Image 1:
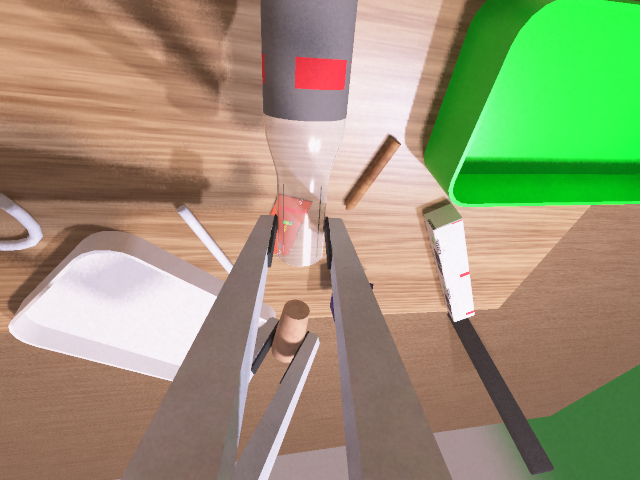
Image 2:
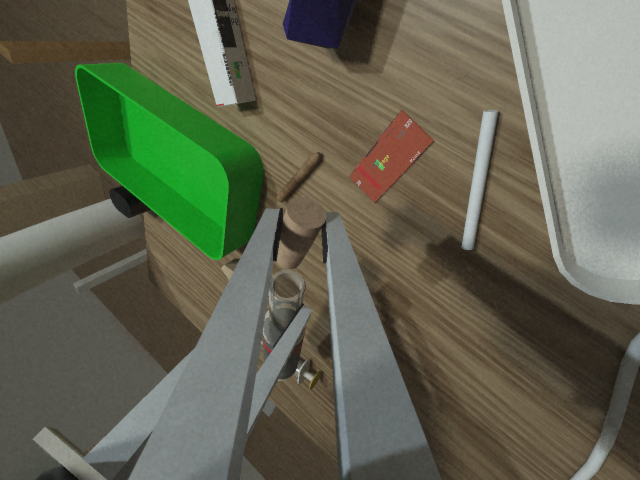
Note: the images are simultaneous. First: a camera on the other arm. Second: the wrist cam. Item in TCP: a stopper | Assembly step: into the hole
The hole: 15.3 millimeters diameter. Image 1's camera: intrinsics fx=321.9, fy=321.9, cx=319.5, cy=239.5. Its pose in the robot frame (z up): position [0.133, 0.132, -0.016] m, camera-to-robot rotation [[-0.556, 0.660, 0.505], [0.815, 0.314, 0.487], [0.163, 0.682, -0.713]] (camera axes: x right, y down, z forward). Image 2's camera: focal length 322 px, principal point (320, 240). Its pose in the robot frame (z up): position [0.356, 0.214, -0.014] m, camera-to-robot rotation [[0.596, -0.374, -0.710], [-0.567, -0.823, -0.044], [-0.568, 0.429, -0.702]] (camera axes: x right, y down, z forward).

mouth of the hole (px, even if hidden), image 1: (300, 254)
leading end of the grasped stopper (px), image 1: (296, 309)
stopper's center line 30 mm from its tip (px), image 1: (286, 347)
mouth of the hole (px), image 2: (287, 285)
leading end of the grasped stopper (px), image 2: (288, 257)
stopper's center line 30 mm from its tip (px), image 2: (305, 215)
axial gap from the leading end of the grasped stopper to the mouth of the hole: 30.2 mm
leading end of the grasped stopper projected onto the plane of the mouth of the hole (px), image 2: (285, 289)
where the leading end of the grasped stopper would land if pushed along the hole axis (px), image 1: (298, 257)
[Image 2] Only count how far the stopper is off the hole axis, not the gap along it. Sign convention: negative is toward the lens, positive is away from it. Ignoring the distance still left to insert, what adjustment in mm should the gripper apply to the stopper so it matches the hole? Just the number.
2.4
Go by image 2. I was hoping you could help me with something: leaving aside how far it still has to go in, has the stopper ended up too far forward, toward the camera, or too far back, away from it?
forward
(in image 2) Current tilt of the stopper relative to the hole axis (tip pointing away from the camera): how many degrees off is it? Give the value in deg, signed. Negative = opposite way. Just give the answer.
0
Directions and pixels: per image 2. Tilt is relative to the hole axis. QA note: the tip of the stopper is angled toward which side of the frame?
Left
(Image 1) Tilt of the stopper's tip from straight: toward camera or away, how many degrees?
Toward, 5°
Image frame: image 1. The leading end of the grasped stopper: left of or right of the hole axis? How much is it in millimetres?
left, 0.6 mm
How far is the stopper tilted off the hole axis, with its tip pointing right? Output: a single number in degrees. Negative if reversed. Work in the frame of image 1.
9
